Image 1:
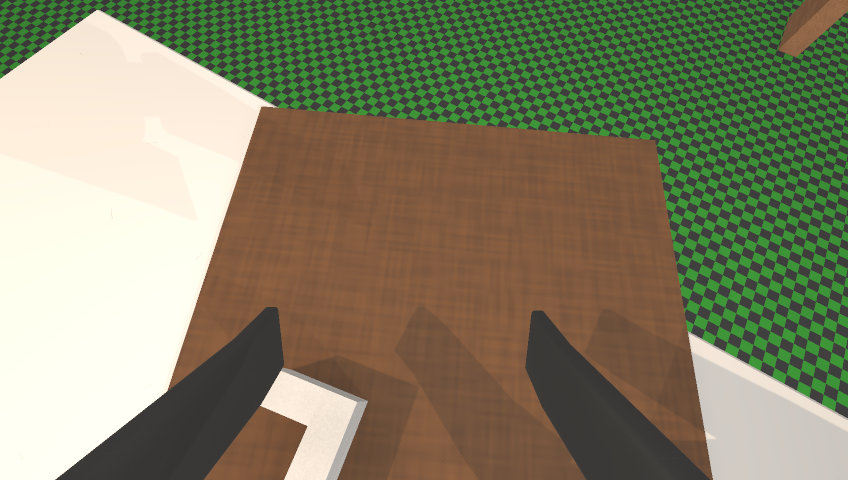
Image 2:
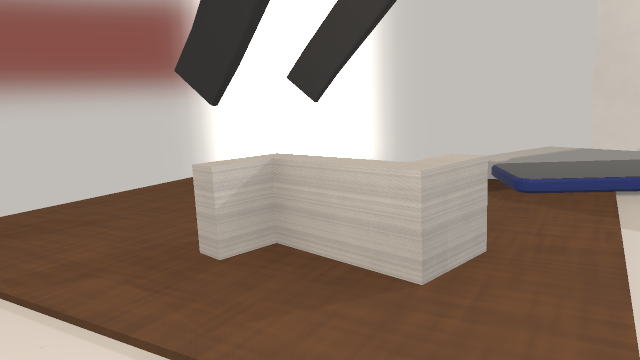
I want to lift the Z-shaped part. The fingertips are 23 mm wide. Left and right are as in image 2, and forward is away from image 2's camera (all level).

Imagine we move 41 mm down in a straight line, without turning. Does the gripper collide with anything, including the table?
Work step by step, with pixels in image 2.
Path of the gripper's tip: (258, 88) to (263, 171)
Height above the table: 64 mm to 23 mm
After 25 mm, a finger hits the Z-shaped part at (220, 161).
Answer: Yes
